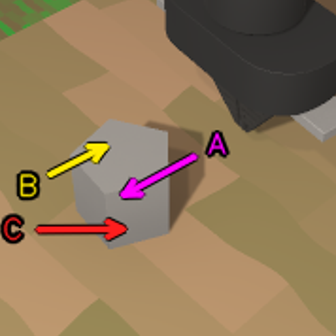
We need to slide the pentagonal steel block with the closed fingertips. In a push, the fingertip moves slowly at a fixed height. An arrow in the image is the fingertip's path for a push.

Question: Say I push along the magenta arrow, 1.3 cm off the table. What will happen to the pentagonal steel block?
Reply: It slides along with almost no turn.
